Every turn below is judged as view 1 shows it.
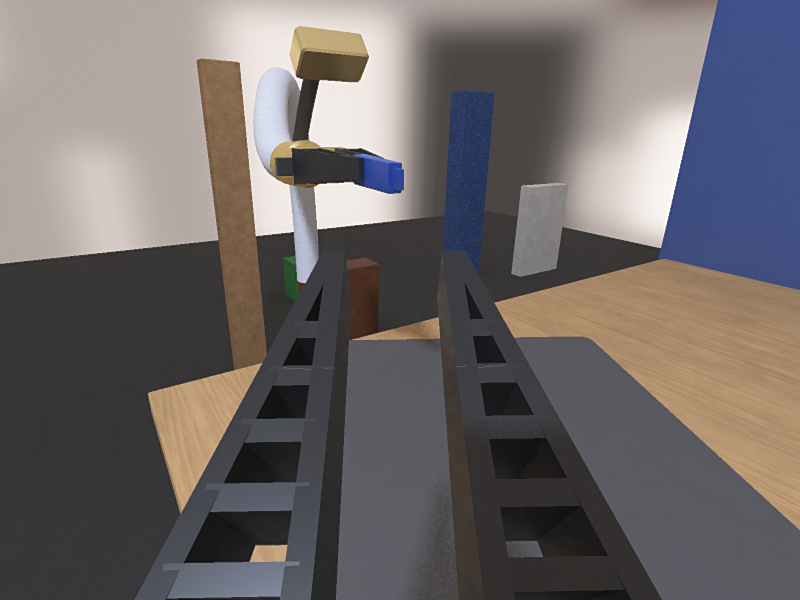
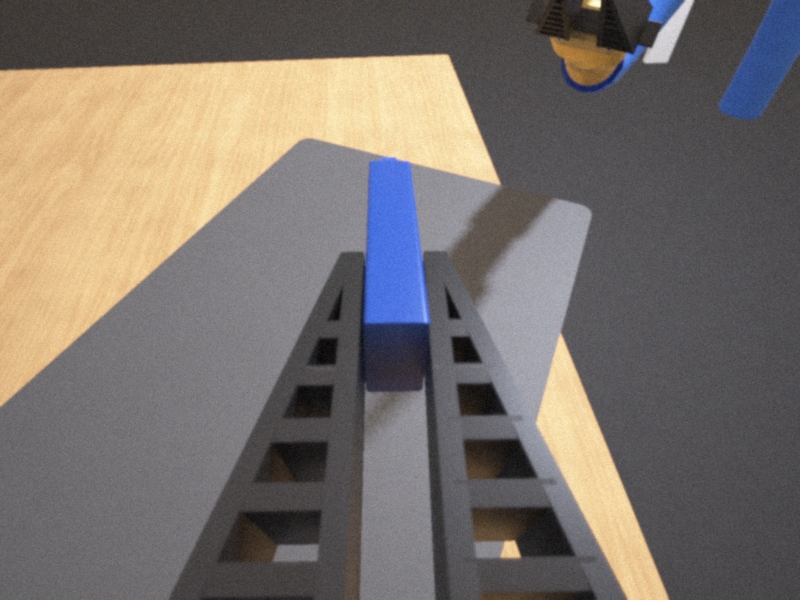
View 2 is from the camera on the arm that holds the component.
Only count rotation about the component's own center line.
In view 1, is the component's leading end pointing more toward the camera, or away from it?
Toward
